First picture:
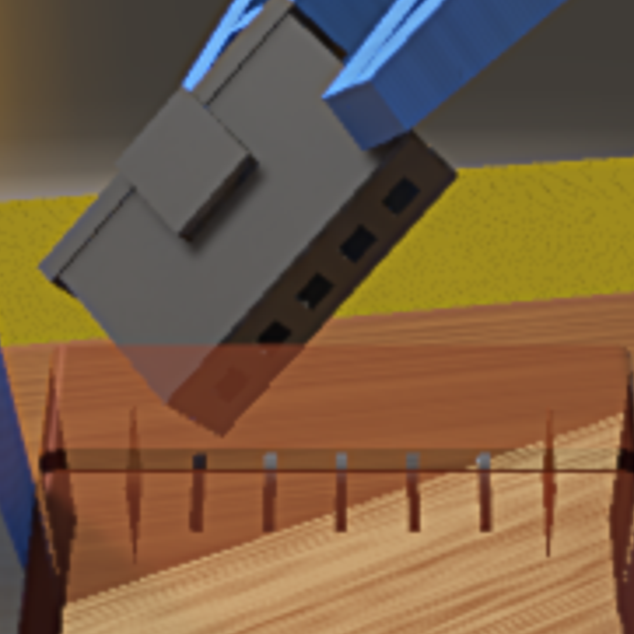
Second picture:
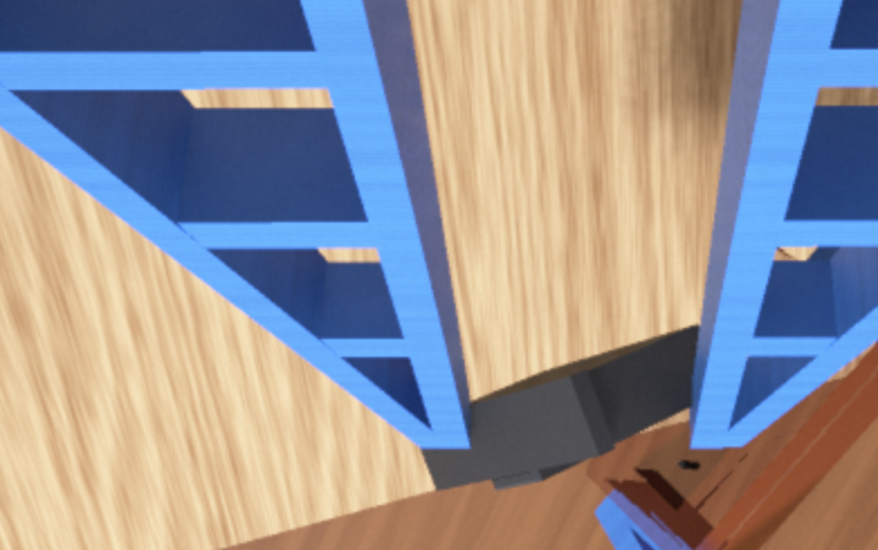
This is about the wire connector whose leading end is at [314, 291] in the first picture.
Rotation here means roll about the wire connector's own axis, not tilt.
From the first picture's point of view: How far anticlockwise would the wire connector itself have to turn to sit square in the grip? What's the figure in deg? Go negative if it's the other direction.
29
